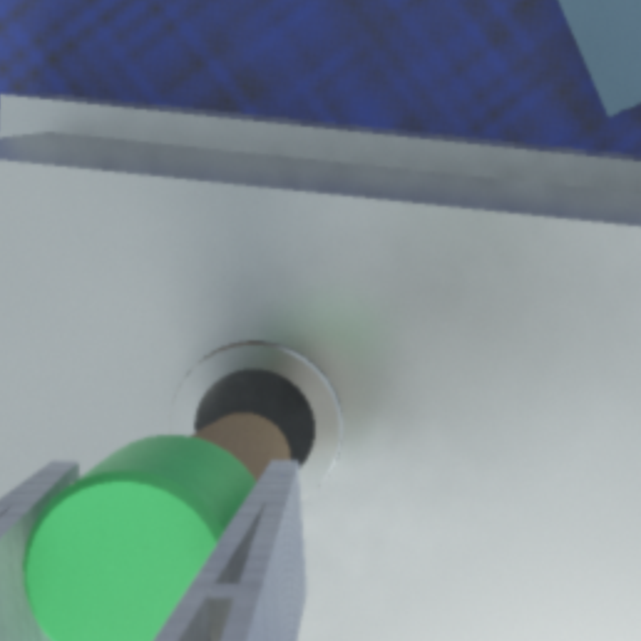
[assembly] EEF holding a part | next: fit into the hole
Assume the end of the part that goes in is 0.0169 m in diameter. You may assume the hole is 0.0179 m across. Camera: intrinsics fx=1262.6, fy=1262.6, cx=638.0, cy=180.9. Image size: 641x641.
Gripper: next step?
Move the part 3.0 mm toward the top of the picture. Then guide it straight in.
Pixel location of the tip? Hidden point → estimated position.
(244, 457)
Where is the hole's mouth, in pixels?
(255, 428)
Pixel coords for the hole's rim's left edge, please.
(194, 428)
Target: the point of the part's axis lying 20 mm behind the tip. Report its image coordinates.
(195, 506)
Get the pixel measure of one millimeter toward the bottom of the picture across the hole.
6.7
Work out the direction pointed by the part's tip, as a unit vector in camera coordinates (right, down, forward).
[0.00, -0.10, 1.00]
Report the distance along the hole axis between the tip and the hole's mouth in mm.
4.5 mm
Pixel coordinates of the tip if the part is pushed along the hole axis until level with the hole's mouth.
(254, 448)
